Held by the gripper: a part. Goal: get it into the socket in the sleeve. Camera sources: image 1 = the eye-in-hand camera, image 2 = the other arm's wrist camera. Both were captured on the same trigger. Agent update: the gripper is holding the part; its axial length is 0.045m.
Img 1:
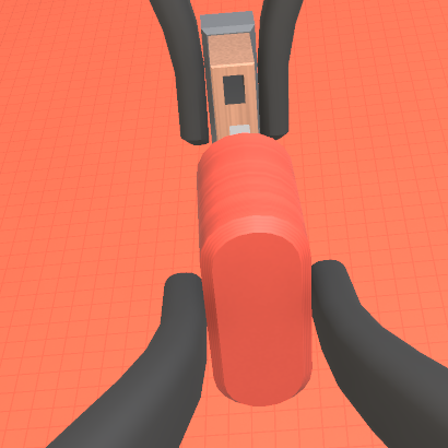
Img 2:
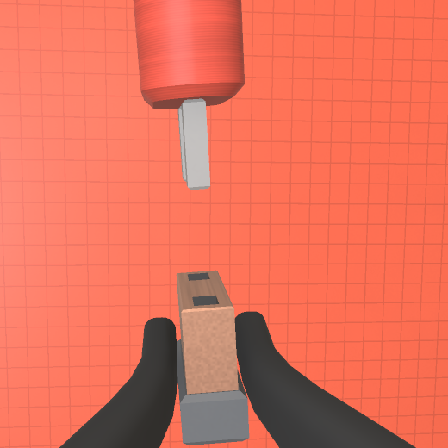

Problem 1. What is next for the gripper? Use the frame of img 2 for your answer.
It's lined up and straight, so slide it straight in.
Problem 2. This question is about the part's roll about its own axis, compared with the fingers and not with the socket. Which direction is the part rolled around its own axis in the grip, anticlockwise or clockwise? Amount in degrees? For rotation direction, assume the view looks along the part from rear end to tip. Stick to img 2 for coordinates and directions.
0°
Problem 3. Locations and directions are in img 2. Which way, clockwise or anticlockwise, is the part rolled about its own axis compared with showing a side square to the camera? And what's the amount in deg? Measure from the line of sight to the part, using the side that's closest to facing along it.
3° anticlockwise
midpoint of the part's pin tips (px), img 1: (243, 183)
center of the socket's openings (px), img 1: (237, 133)
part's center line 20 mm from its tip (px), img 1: (250, 240)
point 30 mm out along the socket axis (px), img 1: (246, 207)
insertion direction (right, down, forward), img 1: [-0.07, -0.63, 0.77]
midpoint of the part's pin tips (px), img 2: (195, 184)
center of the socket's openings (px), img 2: (201, 287)
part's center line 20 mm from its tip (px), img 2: (188, 77)
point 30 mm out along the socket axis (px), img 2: (192, 138)
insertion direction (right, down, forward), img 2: [0.07, 0.96, 0.26]
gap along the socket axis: 21.2 mm
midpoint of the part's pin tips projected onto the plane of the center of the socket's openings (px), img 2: (201, 287)
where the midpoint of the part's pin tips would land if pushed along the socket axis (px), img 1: (237, 133)
